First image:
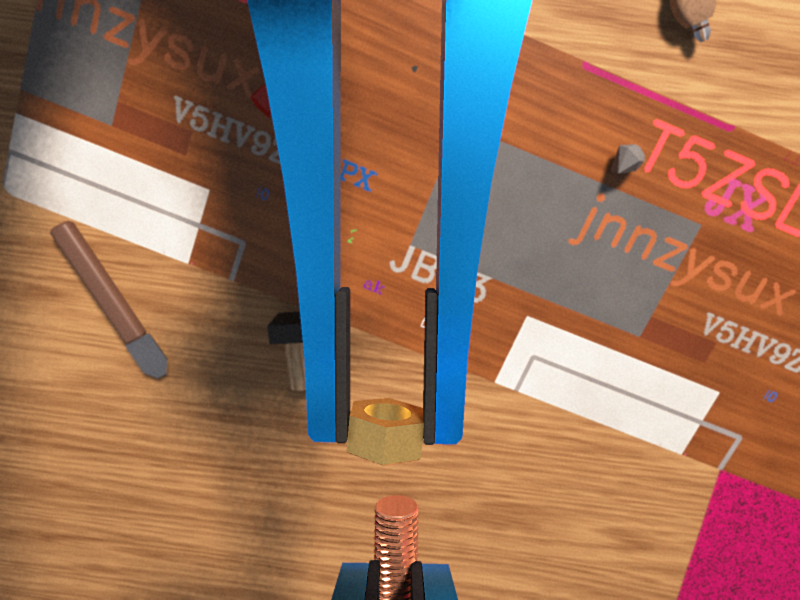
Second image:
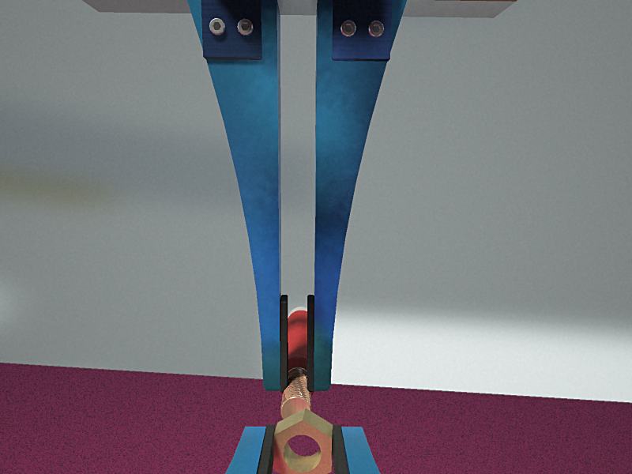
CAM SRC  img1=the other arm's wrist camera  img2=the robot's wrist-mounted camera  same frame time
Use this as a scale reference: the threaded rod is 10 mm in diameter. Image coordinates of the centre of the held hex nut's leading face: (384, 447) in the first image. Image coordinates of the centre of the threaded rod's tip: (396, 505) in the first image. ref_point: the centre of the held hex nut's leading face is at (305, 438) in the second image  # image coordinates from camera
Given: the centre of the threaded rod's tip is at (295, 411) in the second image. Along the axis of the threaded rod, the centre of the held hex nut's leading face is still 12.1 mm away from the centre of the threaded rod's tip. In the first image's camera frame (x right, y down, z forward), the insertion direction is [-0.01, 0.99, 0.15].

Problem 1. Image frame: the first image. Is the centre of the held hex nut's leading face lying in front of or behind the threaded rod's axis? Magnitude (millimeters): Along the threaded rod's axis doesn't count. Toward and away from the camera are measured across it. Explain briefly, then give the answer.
The first image: leading end at (384, 447), threaded rod at (396, 505)
The second image: leading end at (305, 438), threaded rod at (295, 411)
Let g be the gap along the axis, d the offset away from the first image's camera, and s the offset to the right in the first image
s ≈ -2.9 mm
In the first image it looks 12.0 mm out along the axis: 0.88 g + 0.48 d + 0.01 s = 12.0
In the second image it looks 7.2 mm out along the axis: 0.39 g + 0.92 d + 0.06 s = 7.2
Solving: g = 12.1 mm, d = 2.9 mm
Final answer: Behind, 2.9 mm
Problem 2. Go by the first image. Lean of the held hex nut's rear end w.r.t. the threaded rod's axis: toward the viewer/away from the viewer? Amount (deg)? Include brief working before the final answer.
If it were straight, the held hex nut would be seen about 67° from end-on
It's seen about 66° from end-on
Its rear end leans 67 - 66 = 1° toward the viewer, so its leading end points away from the viewer
Final answer: Toward, 1°
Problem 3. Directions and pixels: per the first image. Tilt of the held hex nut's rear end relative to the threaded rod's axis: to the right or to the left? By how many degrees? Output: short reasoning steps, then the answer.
Leading end at (384, 447)
10 mm back along its center line: (388, 405)
If it were straight, that would be at (384, 404)
The difference has a component of 4.0 px to the right
At about 4.54 px/mm, that's 4.0 / 4.54 = 0.9 mm
Its rear end leans asin(0.9 / 10) = 5° that way, so its leading end points to the left
Final answer: Right, 5°
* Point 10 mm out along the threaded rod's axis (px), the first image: (397, 462)
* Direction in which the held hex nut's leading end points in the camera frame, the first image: [-0.10, 0.98, 0.16]
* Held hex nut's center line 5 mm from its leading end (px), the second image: (303, 447)
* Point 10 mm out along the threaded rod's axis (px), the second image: (295, 425)
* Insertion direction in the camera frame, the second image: [-0.02, -0.03, 1.00]
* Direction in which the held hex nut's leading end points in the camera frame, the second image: [0.07, -0.02, 1.00]
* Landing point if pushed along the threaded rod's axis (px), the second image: (305, 420)
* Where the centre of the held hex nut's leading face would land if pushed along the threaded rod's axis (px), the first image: (383, 498)
